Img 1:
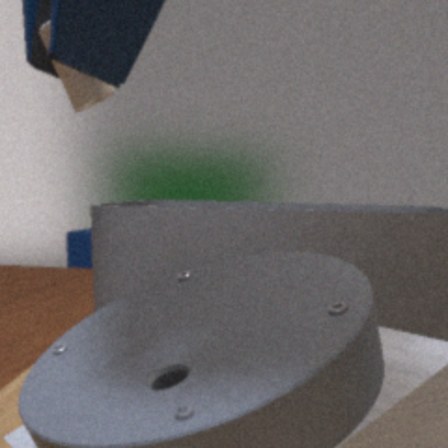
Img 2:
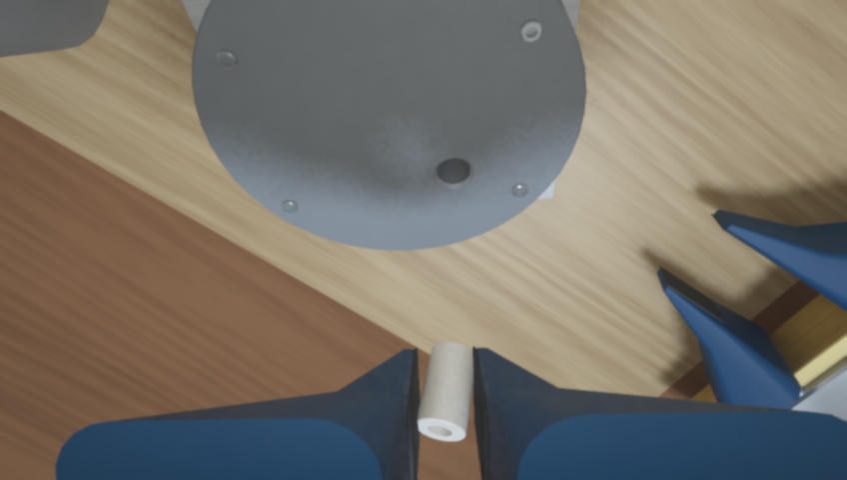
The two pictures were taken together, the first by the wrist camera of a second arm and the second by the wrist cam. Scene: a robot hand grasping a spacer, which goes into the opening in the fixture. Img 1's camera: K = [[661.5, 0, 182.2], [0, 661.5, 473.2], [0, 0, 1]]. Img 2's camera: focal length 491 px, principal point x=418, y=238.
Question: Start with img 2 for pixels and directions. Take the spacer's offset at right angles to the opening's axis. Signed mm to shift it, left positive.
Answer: -1.9 mm
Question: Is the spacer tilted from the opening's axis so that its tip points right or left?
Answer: Right
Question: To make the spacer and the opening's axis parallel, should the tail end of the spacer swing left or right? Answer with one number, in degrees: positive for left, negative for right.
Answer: -12
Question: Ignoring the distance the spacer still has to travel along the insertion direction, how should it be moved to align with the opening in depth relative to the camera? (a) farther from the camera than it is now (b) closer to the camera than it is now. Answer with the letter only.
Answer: a
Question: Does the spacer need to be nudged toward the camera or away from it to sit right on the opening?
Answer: Away from it
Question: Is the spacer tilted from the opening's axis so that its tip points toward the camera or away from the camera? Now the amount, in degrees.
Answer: 1 degree away
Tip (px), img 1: x=94, y=102
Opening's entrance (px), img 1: x=167, y=377
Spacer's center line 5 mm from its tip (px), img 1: x=83, y=76
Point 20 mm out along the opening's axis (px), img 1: x=139, y=304
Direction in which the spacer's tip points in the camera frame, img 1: [0.41, 0.83, 0.38]
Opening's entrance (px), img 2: x=453, y=174
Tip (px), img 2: x=454, y=354
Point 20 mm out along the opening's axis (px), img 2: x=456, y=225
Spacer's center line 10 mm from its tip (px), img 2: x=445, y=403
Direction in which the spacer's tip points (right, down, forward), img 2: [0.22, -0.74, 0.64]
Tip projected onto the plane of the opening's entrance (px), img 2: x=445, y=152
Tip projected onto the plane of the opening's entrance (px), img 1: x=189, y=359
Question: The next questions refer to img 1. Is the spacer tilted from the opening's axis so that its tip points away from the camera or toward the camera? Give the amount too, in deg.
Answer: 12 degrees toward
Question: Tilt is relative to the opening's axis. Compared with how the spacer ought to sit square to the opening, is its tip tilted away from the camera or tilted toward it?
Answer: Toward it
